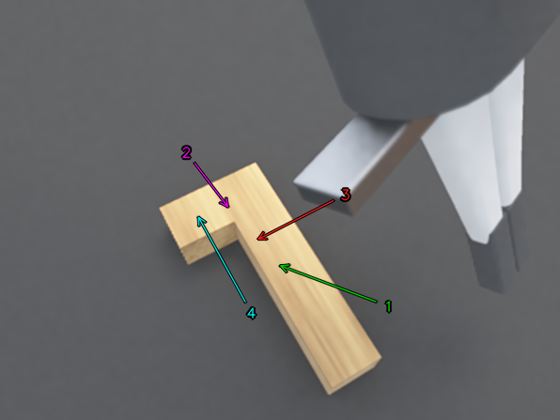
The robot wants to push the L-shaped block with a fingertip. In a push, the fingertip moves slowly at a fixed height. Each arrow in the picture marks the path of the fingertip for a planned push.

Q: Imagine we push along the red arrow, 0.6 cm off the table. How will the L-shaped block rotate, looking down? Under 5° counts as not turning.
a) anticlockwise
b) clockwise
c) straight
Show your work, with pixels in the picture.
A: The push goes from (333, 200) to (258, 239).
In the picture, it goes mostly left.
The center of mass is at (271, 261).
The push's line passes above the center of mass.
Pushing left, above the center of mass, turns it counterclockwise.
Answer: a
